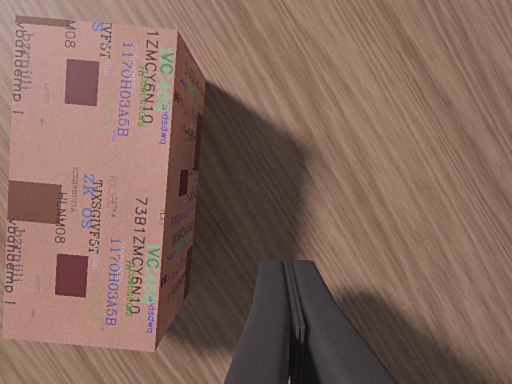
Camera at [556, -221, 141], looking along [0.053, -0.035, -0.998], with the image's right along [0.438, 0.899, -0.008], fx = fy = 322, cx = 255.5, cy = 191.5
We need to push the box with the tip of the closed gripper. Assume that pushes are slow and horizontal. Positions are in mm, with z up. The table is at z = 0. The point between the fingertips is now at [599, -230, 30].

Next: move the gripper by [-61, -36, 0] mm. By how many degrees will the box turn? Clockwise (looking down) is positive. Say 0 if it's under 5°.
0

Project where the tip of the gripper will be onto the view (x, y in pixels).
[114, 180]

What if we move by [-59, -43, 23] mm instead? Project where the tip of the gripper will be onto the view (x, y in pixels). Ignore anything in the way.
[59, 198]

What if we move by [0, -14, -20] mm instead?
[252, 287]

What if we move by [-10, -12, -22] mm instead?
[246, 263]

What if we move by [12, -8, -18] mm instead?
[277, 310]

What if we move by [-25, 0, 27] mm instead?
[253, 244]

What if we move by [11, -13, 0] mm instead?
[265, 334]
